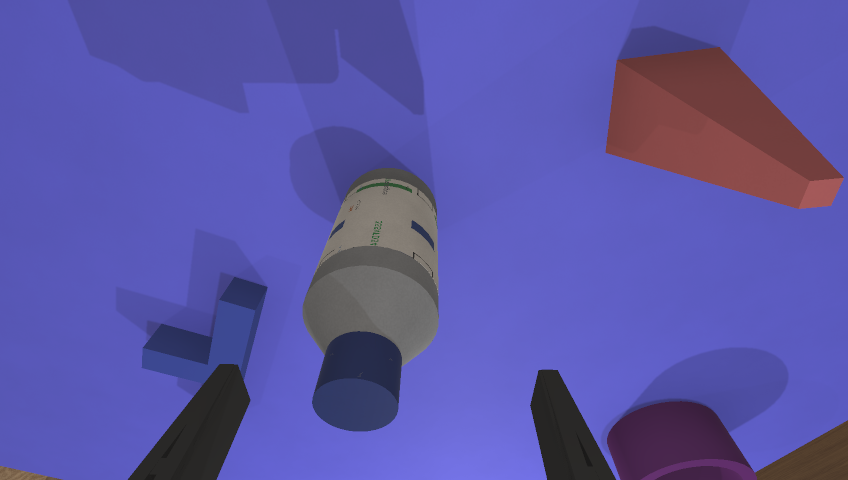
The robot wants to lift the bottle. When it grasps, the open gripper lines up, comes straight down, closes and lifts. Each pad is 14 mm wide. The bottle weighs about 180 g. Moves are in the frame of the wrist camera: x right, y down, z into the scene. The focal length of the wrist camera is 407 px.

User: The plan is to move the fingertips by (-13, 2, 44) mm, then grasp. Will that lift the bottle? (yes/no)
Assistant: yes

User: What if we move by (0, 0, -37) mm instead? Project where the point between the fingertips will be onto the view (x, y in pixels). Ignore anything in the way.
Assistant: (370, 461)

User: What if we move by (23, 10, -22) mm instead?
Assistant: (491, 471)

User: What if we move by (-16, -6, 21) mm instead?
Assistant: (345, 341)

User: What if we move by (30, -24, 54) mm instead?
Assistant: (477, 275)

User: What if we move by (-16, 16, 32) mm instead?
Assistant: (350, 398)

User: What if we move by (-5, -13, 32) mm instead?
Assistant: (383, 312)
